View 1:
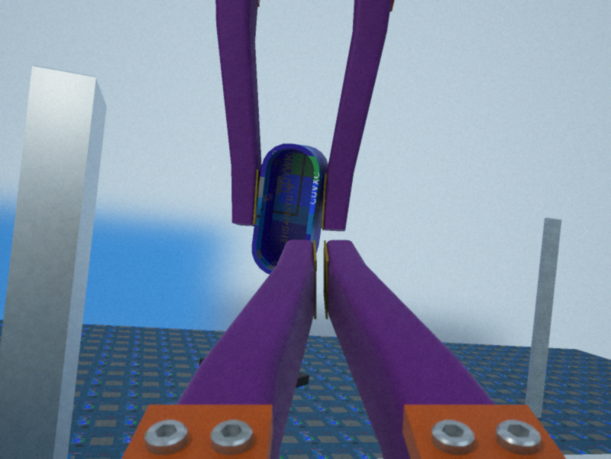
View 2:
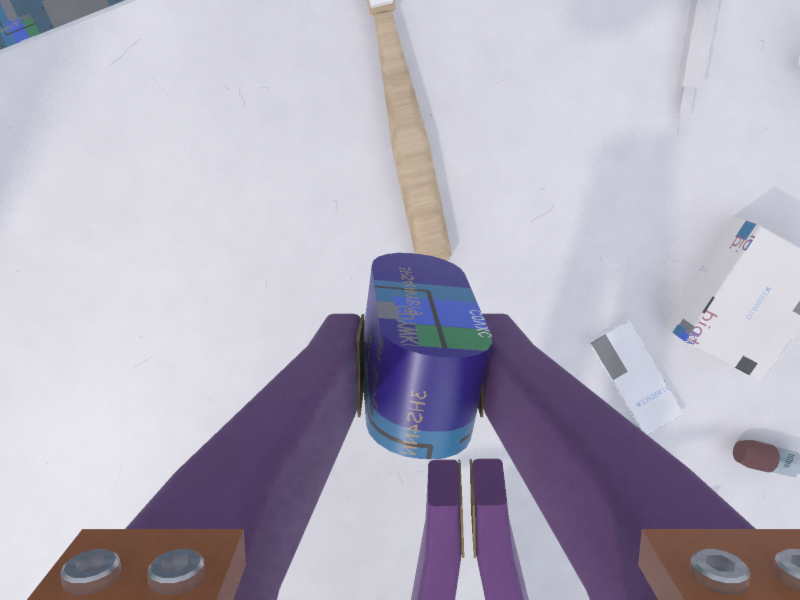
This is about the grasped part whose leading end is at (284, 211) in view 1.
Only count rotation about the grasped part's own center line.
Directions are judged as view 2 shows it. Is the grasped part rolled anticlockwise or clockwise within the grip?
anticlockwise
